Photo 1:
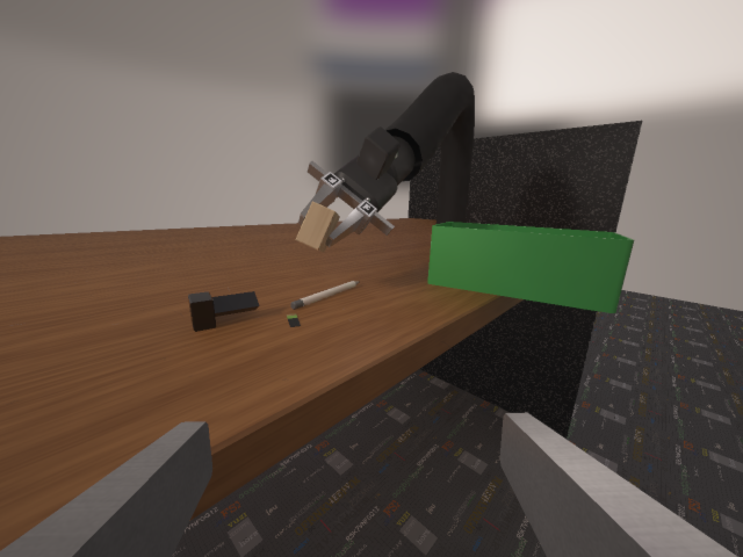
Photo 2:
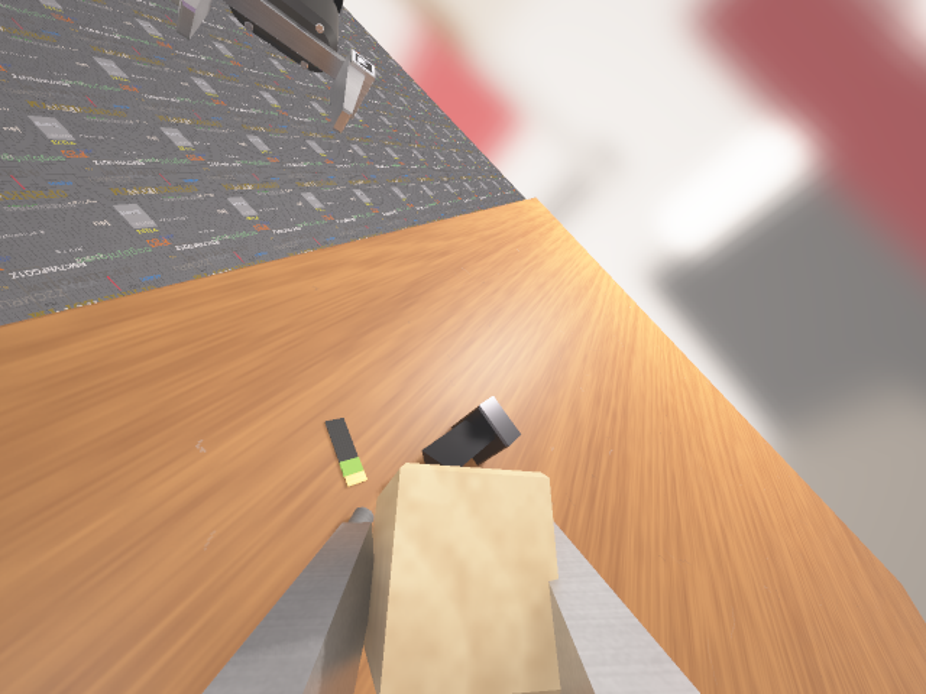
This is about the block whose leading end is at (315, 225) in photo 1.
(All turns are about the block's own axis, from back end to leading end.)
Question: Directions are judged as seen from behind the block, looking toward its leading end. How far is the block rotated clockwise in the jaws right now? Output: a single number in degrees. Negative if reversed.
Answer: 14
